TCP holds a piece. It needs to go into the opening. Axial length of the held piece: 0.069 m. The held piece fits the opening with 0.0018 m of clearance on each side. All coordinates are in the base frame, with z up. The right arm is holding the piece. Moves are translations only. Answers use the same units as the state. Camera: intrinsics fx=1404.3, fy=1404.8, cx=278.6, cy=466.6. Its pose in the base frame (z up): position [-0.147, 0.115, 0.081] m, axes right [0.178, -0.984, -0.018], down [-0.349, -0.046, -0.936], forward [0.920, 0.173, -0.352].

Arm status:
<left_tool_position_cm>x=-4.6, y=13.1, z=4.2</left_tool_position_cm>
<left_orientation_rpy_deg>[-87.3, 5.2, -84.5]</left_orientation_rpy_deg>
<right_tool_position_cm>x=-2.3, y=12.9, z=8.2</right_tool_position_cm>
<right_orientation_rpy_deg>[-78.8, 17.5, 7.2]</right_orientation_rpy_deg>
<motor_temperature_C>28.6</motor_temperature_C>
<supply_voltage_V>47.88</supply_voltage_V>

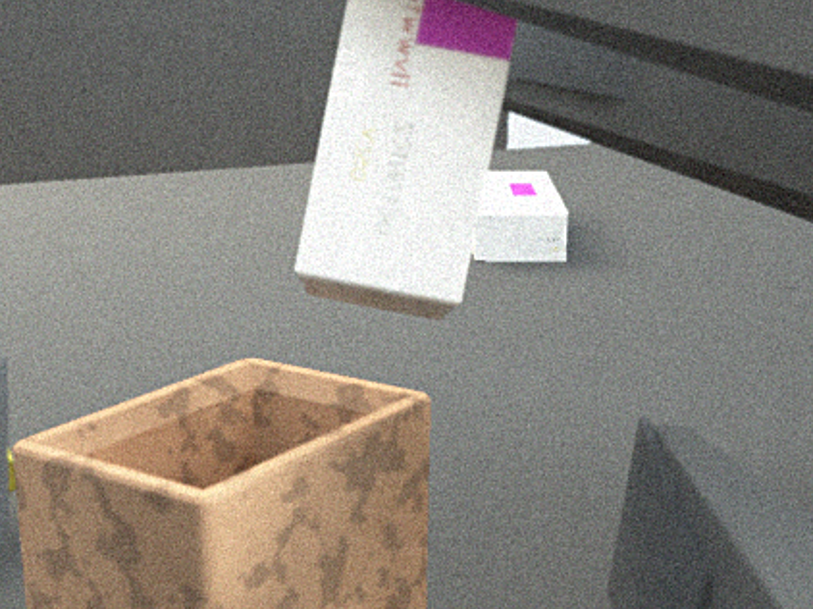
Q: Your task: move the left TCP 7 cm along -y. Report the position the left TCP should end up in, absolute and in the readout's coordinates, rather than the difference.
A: x=-4.6, y=6.1, z=4.2
